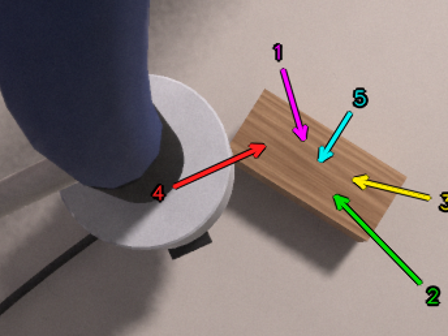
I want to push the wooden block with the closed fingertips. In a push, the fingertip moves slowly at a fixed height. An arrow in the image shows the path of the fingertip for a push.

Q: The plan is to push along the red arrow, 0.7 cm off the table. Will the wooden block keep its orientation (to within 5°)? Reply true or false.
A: false
